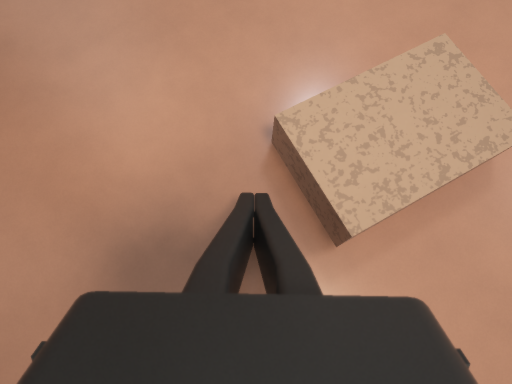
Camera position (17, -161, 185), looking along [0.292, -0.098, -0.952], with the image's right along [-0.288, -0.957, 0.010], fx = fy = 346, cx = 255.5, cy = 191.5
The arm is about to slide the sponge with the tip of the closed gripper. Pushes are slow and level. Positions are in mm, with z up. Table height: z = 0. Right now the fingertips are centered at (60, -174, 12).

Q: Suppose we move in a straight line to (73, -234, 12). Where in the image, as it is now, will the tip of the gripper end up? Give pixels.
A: (352, 160)

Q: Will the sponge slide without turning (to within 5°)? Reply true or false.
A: true
